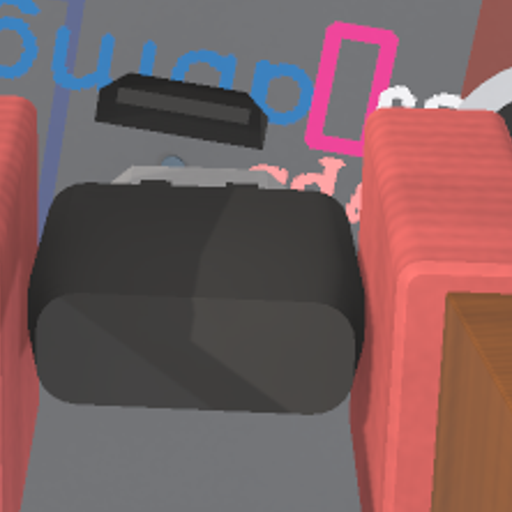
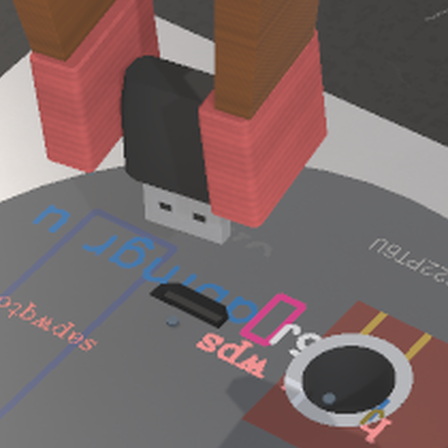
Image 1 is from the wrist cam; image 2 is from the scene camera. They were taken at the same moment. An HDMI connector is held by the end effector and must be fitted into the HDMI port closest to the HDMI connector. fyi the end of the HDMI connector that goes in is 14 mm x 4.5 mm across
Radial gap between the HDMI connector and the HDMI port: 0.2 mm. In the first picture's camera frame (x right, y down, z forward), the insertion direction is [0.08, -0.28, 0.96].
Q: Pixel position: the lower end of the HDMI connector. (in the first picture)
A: (198,195)

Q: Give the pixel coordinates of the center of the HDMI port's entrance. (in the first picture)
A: (183,109)

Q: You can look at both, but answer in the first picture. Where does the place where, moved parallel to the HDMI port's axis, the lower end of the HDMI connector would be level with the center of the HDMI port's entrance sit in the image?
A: (200,109)

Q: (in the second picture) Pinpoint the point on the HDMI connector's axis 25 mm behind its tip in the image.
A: (183,100)

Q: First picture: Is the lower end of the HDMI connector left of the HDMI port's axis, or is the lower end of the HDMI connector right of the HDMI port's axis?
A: right

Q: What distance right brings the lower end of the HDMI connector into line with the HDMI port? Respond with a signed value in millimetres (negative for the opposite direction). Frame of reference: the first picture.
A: -1.5

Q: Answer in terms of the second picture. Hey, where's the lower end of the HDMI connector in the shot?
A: (190,225)

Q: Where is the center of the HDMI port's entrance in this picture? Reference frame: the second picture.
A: (192,302)

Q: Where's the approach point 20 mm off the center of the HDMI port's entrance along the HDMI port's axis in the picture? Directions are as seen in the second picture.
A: (181,213)

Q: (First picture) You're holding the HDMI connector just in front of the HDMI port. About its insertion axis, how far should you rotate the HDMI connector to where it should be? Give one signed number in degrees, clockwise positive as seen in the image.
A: +8°

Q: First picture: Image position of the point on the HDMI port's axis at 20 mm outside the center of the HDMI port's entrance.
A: (178,204)

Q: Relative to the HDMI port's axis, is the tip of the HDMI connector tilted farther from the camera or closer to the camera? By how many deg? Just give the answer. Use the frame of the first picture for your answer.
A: farther, 5°

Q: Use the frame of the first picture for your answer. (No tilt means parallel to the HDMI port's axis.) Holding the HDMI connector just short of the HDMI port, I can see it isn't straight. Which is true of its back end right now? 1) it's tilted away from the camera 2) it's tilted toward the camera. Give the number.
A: 2

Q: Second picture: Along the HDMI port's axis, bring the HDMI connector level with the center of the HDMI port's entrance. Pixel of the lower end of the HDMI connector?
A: (200,305)

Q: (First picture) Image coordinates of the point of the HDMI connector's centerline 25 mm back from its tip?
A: (194,327)

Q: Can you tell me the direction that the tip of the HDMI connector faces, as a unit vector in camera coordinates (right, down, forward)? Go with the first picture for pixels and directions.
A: [0.09, -0.20, 0.98]

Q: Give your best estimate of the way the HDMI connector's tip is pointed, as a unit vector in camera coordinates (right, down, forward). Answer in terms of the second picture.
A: [0.02, 0.76, 0.65]

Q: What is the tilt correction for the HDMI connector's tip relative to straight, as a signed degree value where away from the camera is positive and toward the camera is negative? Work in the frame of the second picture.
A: +4°

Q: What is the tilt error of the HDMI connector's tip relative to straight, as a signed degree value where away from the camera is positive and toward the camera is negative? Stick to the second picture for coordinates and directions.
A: -4°
